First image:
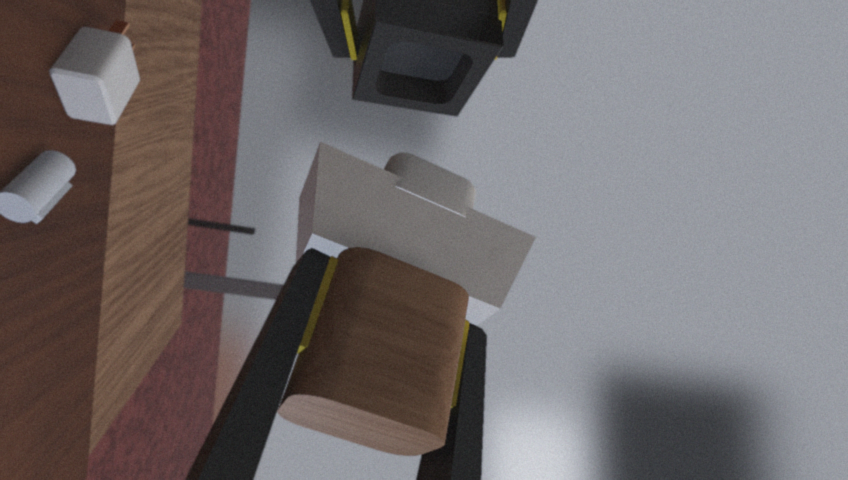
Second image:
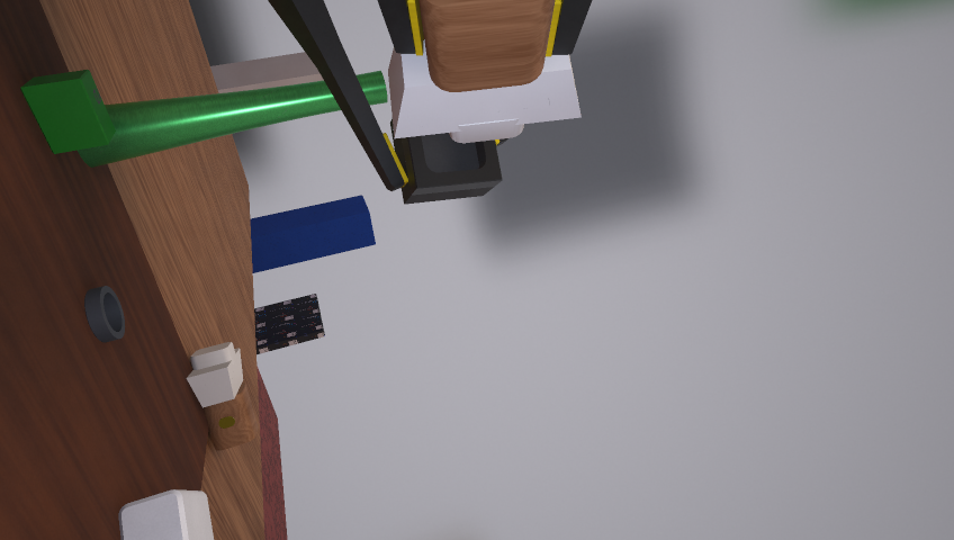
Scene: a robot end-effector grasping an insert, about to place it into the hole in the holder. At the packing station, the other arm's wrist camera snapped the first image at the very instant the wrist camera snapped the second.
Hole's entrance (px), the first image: (422, 75)
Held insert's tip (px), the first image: (421, 191)
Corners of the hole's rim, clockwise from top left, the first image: (391, 38), (478, 55), (448, 106), (371, 93)
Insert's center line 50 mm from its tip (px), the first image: (373, 372)
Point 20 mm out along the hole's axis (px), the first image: (423, 138)
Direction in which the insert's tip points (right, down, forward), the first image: [0.20, -0.80, 0.57]
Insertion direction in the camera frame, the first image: [-0.02, -0.94, 0.34]
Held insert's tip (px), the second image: (483, 109)
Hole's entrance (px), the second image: (452, 140)
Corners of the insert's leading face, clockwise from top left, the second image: (444, 82), (513, 74), (523, 136), (452, 144)
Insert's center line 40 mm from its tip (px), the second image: (484, 23)
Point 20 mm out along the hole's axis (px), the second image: (468, 119)
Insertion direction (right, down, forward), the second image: [-0.31, 0.13, 0.94]
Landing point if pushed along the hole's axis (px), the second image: (453, 145)
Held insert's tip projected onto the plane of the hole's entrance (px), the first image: (419, 80)
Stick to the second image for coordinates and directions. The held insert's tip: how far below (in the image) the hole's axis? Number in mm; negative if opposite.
2.2
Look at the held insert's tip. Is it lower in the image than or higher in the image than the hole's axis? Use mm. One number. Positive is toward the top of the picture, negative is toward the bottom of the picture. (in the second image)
-2.2
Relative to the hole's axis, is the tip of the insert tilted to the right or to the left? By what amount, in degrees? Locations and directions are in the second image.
Right, 18 degrees
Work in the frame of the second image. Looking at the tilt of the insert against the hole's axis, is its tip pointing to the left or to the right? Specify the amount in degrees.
Right, 18 degrees
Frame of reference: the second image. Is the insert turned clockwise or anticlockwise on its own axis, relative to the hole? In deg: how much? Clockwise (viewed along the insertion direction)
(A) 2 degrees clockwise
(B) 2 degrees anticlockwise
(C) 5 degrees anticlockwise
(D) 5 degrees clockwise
D
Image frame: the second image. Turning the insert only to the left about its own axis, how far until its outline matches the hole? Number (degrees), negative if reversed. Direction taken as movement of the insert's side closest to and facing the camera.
-5
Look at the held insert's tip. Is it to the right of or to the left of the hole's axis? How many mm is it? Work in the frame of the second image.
Right, 0.3 mm
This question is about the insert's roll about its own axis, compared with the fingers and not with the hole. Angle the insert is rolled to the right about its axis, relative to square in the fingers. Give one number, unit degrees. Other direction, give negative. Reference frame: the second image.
8
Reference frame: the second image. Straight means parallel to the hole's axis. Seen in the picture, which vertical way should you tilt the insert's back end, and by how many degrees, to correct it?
Down, 8°
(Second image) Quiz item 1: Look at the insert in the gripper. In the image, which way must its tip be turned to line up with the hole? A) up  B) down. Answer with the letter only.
A
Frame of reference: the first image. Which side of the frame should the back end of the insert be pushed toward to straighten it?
Right
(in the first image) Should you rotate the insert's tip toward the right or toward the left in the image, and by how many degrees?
Toward the left, 12°
